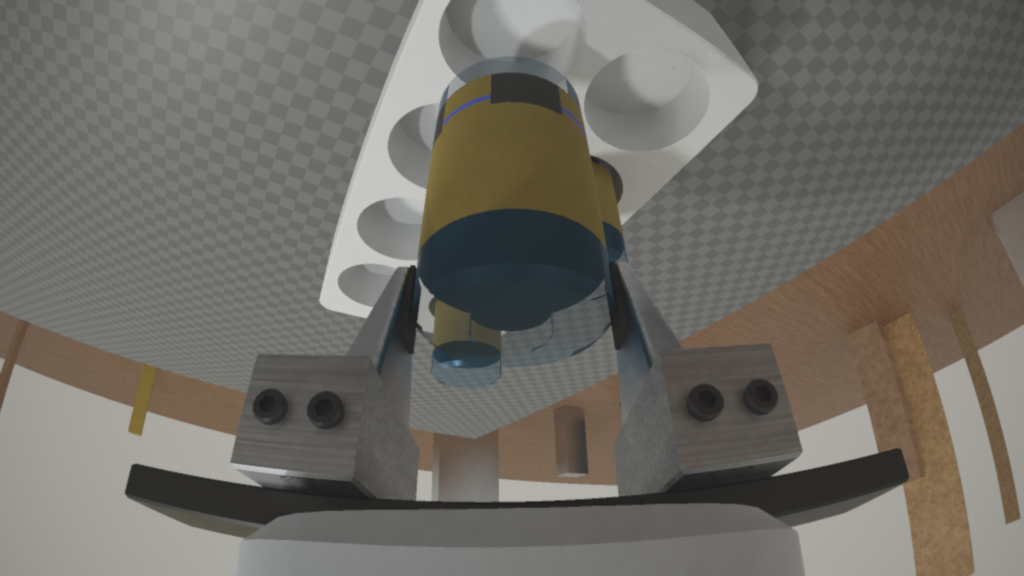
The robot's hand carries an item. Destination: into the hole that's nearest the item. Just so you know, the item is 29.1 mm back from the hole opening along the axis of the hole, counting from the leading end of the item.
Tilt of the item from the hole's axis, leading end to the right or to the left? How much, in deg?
0°
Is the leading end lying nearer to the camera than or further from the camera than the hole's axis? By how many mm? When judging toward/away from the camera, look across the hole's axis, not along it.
further, 7 mm
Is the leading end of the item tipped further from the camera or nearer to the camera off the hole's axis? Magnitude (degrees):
0°
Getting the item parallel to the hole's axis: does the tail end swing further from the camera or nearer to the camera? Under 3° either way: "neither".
neither
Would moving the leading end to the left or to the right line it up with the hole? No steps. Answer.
right
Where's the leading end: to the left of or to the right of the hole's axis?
left
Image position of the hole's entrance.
(512, 38)
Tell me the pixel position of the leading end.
(509, 112)
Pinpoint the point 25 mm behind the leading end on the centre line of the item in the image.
(510, 178)
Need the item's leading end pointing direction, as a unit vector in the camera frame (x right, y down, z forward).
[-0.02, -0.84, 0.54]
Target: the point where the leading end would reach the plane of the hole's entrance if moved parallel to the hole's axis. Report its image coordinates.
(508, 56)
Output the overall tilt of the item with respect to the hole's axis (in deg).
0°
